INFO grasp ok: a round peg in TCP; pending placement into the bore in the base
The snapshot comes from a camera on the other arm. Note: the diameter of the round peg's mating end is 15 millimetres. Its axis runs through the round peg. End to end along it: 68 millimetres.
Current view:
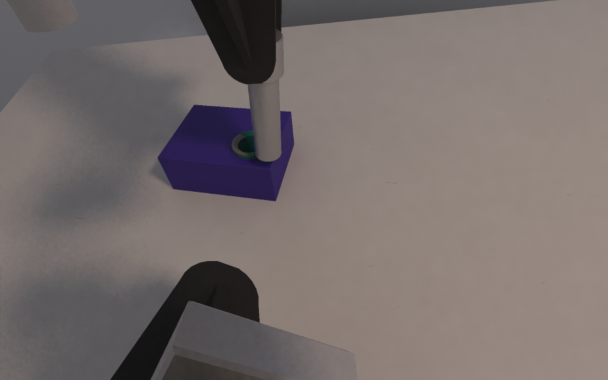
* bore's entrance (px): (250, 141)
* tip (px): (268, 153)
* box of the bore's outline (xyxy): [237, 133, 263, 150]
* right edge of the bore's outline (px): (263, 139)
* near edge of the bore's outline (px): (251, 150)
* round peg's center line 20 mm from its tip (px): (266, 125)
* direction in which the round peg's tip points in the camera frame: [-0.03, 0.66, 0.75]
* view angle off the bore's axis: 51°
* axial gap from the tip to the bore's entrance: 2.8 mm
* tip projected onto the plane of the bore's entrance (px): (269, 157)
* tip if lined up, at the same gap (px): (249, 138)
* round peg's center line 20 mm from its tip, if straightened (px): (263, 125)
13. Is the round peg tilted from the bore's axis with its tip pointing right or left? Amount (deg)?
4° left
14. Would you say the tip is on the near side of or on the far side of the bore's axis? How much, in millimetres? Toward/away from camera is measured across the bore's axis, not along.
16.7 mm to the near side
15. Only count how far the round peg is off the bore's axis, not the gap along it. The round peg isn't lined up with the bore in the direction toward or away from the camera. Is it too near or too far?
Too near
